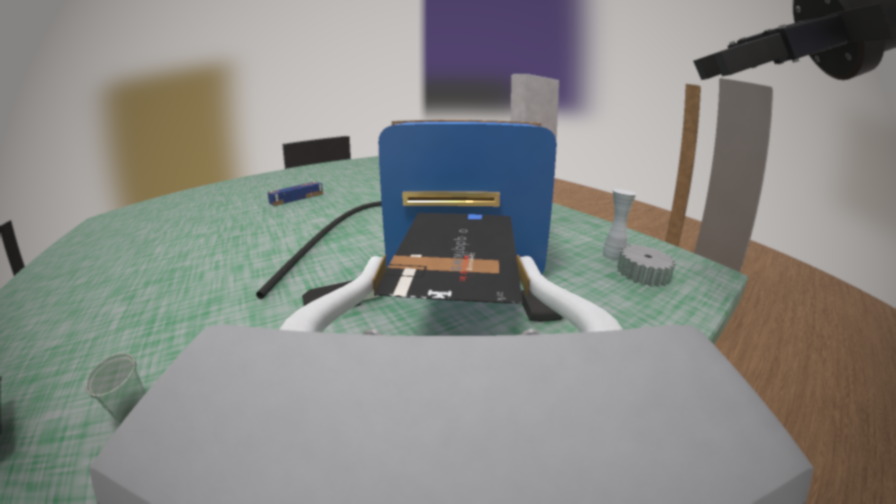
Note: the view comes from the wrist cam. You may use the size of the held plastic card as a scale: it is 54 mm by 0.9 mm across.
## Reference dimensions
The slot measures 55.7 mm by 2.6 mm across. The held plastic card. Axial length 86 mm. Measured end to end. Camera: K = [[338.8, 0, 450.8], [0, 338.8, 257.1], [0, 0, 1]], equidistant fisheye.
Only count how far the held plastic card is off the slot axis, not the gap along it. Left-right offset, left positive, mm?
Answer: -8.2 mm

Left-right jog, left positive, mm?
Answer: 8.2 mm

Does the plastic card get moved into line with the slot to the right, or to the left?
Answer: left

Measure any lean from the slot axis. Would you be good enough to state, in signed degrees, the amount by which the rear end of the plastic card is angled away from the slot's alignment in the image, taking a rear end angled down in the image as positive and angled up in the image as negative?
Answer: +4°

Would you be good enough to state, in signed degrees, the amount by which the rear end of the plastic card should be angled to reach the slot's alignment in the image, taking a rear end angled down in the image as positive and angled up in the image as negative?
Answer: -4°

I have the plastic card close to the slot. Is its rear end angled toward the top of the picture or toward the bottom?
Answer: Bottom

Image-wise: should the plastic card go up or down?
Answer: Up

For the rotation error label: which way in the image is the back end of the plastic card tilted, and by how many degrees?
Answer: Left, 5°
